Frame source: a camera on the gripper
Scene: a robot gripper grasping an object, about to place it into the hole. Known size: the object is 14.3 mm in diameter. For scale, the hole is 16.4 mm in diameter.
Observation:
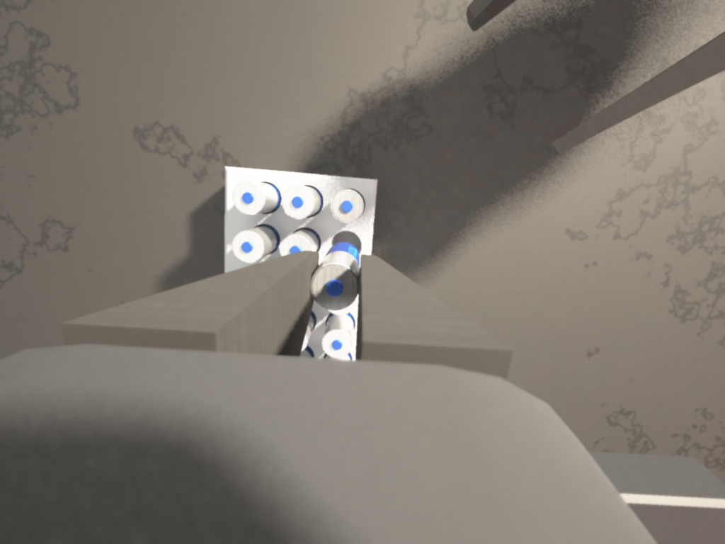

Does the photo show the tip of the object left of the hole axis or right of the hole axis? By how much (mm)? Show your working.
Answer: Tip at [343, 258], hole at [346, 246]
Gap along the axis ≈ 34.2 mm
Pushed straight in, it lands at [346, 247]
Its miss has a component of 0.2 px right
Scale that way ≈ 1.92 px/mm
Offset = 0.2 / 1.92 = 0.1 mm
Answer: right, 0.1 mm

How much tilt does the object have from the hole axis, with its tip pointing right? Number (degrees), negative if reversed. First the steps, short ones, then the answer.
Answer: Tip at [343, 258]
50 mm back along its center line: [334, 287]
If it were straight, that would be at [334, 287]
The difference has a component of 0.1 px right
At about 3.44 px/mm, that's 0.1 / 3.44 = 0.0 mm
Its tail end leans asin(0.0 / 50) = 0° that way
Answer: 0

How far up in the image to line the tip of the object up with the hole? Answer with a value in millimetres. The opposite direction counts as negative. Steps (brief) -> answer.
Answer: Tip at [343, 258], hole at [346, 246]
Gap along the axis ≈ 34.2 mm
Pushed straight in, it lands at [346, 247]
Its miss has a component of 1.2 px down in the image
Scale that way ≈ 1.91 px/mm
Offset = 1.2 / 1.91 = 0.6 mm
Answer: 0.6

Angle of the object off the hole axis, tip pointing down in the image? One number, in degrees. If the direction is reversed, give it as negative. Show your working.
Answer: Tip at [343, 258]
50 mm back along its center line: [334, 287]
If it were straight, that would be at [334, 287]
The difference has a component of 0.0 px down in the image
At about 3.34 px/mm, that's 0.0 / 3.34 = 0.0 mm
Its tail end leans asin(0.0 / 50) = 0° that way
Answer: 0

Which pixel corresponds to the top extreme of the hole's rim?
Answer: [346, 230]

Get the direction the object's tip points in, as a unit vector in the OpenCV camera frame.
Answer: [0.00, -0.20, 0.98]

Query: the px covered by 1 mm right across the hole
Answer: 1.9
